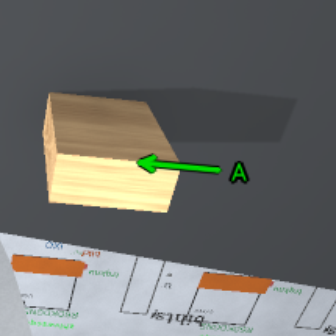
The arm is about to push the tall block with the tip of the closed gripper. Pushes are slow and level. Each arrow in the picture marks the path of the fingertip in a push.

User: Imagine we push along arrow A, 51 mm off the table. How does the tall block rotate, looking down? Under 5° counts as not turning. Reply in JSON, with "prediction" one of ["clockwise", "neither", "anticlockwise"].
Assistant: {"prediction": "neither"}

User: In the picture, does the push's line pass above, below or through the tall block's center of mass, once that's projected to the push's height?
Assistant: Through it

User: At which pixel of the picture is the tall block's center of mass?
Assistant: (102, 146)

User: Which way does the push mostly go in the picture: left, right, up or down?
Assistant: left

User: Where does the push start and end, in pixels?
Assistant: From (218, 170) to (140, 162)
